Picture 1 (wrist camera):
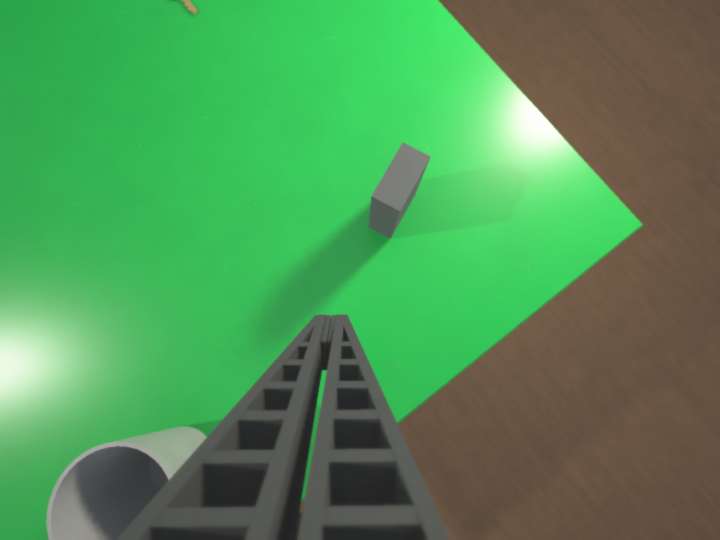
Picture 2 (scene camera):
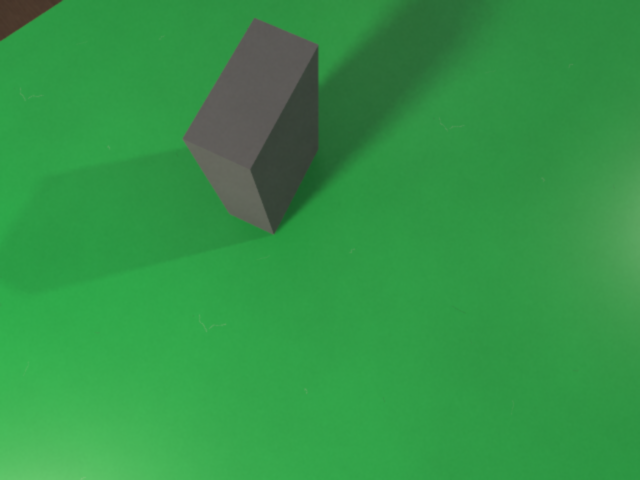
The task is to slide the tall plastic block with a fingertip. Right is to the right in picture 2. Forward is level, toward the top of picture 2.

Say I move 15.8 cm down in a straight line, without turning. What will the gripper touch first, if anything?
Nothing
